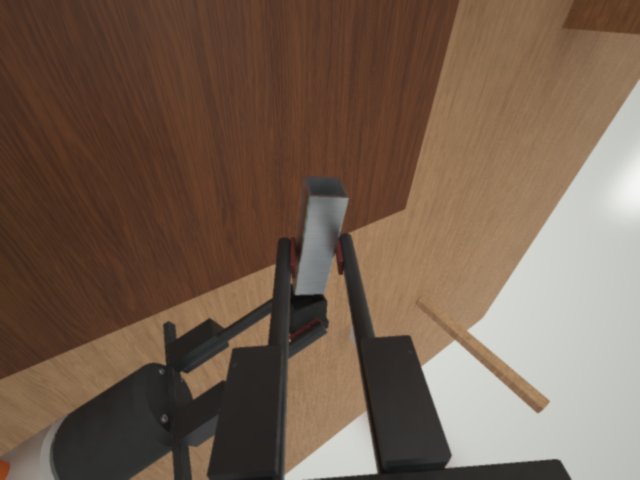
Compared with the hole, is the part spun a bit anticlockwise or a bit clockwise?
clockwise
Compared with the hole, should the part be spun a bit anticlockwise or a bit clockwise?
anticlockwise
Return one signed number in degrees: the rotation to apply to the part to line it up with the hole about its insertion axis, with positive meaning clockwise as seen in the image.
-16
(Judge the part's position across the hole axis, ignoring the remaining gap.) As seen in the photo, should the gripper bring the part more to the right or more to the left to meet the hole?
It should bring it more to the left.
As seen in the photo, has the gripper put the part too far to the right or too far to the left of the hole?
It has put it too far to the right.
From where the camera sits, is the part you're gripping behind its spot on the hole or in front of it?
In front
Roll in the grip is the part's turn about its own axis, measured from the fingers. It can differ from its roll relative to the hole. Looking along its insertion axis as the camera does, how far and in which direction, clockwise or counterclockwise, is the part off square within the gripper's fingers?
It's 6° counterclockwise off square in the fingers.
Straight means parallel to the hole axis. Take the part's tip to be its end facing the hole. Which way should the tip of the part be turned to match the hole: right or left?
Right
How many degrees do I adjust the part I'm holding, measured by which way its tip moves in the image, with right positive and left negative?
7°
